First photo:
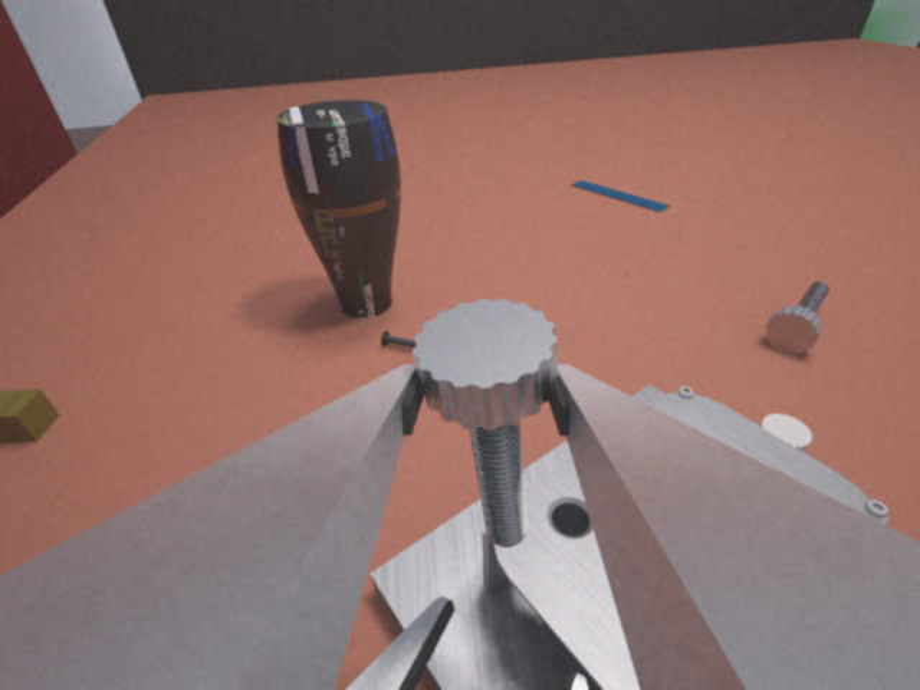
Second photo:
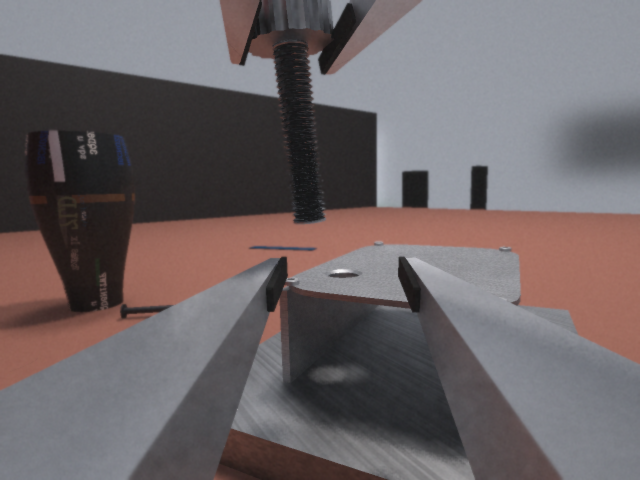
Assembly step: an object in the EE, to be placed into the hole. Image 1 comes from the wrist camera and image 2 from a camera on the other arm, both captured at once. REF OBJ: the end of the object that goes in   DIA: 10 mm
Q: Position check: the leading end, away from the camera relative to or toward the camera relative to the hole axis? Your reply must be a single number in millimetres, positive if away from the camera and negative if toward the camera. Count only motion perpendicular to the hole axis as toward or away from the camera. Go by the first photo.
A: -20.4
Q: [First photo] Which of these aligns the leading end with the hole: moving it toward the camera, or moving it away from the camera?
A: Away
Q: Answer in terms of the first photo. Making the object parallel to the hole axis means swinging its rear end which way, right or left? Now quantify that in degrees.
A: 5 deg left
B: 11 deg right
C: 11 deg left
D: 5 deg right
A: D
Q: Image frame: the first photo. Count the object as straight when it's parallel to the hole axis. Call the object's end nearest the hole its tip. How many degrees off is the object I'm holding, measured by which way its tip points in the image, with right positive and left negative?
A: 5°
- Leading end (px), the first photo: x=506, y=529
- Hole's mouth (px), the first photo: x=571, y=517
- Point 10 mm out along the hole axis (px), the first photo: x=574, y=496
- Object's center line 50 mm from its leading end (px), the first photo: x=487, y=370
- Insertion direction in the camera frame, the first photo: [0.03, 0.79, 0.62]
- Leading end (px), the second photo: x=309, y=221
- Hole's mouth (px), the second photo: x=343, y=273
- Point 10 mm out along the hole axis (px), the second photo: x=342, y=245
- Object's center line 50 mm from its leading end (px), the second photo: x=289, y=36
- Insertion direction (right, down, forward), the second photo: [0.02, 0.99, 0.14]
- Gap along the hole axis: 20.8 mm
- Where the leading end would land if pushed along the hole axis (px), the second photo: x=311, y=291
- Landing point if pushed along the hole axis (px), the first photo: x=504, y=573
